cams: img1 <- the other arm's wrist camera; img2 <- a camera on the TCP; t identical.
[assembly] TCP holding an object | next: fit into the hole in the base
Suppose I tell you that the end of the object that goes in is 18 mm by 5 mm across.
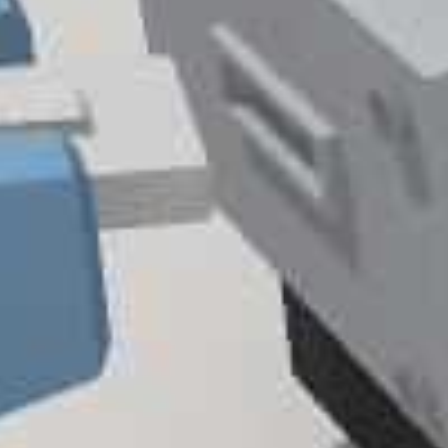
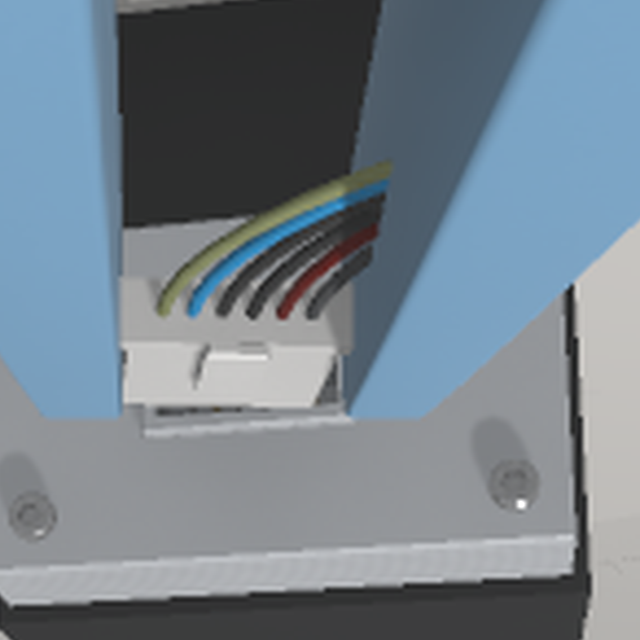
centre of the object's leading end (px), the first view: [192, 135]
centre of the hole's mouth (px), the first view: [267, 124]
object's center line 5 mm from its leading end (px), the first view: [129, 140]
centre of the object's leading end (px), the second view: [215, 380]
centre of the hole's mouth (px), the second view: [246, 385]
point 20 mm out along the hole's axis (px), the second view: [214, 291]
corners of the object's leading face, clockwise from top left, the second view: [120, 353], [309, 357], [310, 408], [120, 404]
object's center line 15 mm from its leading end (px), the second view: [232, 327]
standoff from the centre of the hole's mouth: 7 mm
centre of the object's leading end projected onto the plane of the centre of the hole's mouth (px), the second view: [226, 411]
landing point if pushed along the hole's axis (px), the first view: [274, 107]
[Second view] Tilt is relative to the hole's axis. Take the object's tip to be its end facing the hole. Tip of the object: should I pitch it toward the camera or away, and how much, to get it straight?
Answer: Toward, 11°
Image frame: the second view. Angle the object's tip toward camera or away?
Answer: toward
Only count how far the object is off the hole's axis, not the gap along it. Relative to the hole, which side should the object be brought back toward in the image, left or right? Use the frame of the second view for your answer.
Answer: Right
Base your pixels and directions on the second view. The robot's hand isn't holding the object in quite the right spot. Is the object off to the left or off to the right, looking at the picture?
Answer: It's off to the left.
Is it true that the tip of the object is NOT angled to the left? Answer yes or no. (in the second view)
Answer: no
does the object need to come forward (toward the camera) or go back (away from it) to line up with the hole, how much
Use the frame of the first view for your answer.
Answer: back, 3 mm
